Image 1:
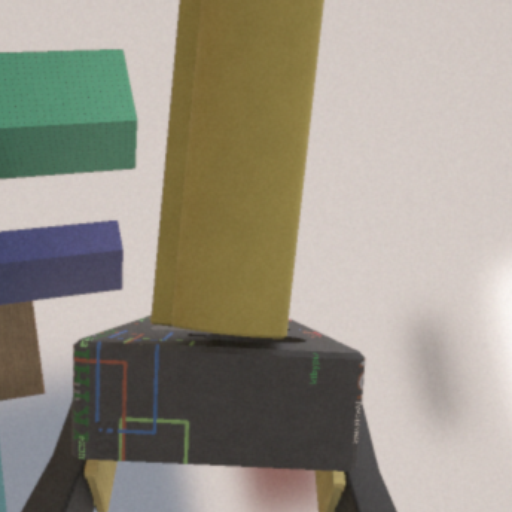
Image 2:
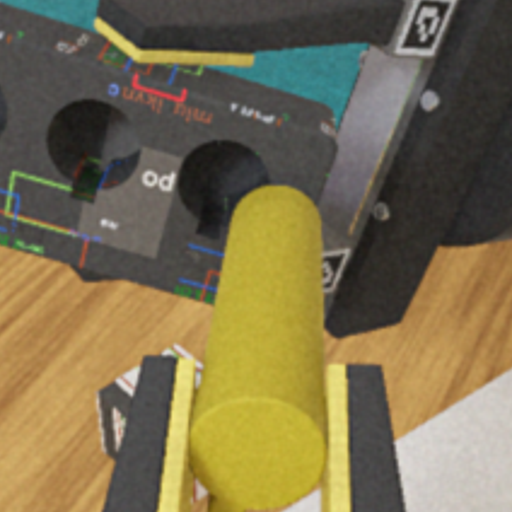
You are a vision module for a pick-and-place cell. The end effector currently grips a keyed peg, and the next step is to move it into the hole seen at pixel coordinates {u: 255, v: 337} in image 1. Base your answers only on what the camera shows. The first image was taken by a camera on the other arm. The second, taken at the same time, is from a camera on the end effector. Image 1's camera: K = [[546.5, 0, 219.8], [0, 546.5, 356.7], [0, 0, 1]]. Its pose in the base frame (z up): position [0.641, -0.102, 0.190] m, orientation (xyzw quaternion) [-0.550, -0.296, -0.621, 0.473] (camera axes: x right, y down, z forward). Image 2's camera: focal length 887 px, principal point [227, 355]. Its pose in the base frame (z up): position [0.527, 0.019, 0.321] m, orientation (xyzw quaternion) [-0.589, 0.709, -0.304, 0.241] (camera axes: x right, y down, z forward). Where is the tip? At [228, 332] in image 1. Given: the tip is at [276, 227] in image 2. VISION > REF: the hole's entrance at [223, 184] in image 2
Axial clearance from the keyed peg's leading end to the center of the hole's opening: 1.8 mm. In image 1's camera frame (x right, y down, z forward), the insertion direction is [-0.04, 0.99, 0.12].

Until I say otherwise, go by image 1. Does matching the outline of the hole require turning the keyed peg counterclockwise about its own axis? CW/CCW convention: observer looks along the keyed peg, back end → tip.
Yes
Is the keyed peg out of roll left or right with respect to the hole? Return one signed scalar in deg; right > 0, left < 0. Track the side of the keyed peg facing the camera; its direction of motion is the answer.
-5.1
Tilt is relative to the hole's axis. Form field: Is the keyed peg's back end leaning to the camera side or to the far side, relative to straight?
The back end leans 2.2° to the far side.
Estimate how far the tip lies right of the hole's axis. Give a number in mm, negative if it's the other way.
-5
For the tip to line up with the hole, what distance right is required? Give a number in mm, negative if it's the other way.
5
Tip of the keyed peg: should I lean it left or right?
Right.
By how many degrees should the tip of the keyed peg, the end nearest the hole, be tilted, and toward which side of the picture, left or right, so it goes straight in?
3.2° to the right
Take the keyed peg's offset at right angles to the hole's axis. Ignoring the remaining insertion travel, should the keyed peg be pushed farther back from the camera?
Yes.
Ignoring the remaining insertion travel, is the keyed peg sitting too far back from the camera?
No.
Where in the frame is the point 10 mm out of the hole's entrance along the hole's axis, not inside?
[257, 283]
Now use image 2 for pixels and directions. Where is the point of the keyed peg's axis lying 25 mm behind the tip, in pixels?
[271, 280]
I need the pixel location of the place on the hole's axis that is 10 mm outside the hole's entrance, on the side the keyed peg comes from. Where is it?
[220, 205]
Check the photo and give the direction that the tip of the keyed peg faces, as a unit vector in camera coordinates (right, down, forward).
[0.08, -0.51, 0.85]
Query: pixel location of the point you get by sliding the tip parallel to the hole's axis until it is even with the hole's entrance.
[276, 223]
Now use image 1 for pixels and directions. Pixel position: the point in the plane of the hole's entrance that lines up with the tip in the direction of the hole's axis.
[228, 343]
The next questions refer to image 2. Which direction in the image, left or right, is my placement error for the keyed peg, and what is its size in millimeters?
Right, 12 mm
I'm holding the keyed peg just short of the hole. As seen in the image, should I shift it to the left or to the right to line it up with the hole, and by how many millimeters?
To the left, 12 mm
